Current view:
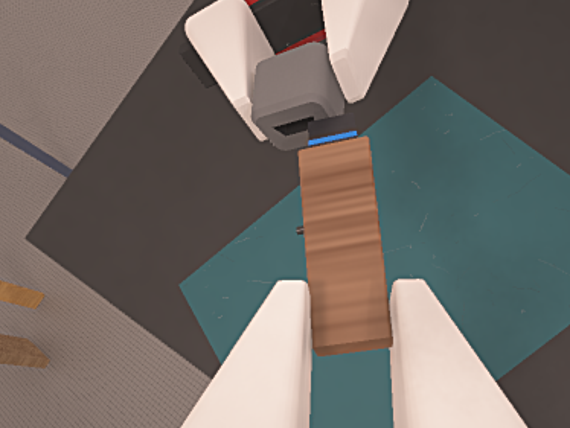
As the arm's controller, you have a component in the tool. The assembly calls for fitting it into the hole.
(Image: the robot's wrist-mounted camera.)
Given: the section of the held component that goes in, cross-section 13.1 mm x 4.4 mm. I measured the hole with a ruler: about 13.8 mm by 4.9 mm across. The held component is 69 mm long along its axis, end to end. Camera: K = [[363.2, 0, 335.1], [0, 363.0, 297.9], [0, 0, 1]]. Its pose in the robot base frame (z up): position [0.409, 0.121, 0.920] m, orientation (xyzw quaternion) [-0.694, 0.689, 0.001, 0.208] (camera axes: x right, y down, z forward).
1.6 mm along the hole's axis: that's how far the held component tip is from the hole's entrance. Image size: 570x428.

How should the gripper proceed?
Swing the component's tail end 4° to the left and 17° away from the viewer, pivoting on its tip. Roll it 13° anticlockwise, as seen from its tail end. Shift the component 1.0 cm to the left and 0.5 cm away from the viewer. Then slide it straight in.
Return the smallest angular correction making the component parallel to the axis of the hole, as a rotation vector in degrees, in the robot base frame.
[1, -14, -10]
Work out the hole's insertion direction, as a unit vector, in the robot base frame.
[1.00, 0.00, 0.06]
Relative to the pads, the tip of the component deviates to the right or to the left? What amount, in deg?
Left, 4°
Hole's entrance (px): (296, 127)
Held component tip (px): (331, 123)
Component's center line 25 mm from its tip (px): (338, 186)
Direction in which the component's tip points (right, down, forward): [-0.07, -0.87, 0.49]
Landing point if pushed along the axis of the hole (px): (332, 118)
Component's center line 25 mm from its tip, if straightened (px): (328, 203)
